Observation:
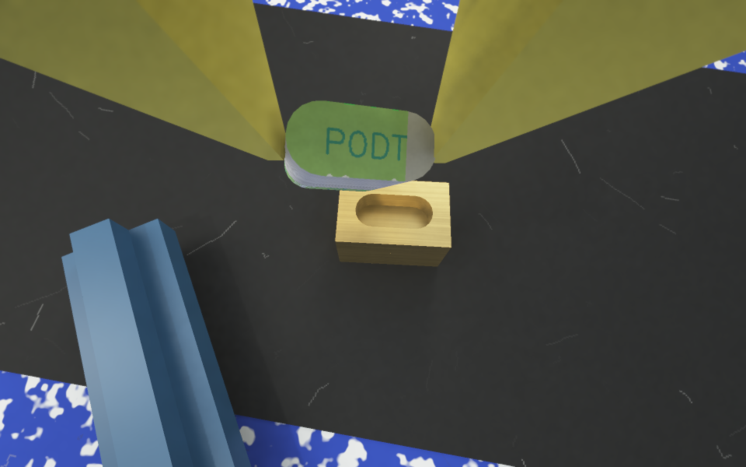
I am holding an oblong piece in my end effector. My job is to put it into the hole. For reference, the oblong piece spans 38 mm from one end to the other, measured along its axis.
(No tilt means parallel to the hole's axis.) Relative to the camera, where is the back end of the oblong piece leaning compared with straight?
Toward the camera
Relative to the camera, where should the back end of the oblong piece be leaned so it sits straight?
Away from the camera
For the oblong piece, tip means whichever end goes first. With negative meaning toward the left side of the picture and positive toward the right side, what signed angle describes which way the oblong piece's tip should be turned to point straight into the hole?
+14°
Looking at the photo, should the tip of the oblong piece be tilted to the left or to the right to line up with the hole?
To the right.
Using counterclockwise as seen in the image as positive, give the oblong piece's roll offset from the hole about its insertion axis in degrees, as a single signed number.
4
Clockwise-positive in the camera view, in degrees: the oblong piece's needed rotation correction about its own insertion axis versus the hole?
4°
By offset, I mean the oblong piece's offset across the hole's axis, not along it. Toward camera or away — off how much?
2.2 mm toward the camera.
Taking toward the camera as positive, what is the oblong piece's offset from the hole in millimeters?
2.2 mm
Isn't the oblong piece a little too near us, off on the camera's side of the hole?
Yes
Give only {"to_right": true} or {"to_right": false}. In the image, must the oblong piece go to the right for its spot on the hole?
{"to_right": true}
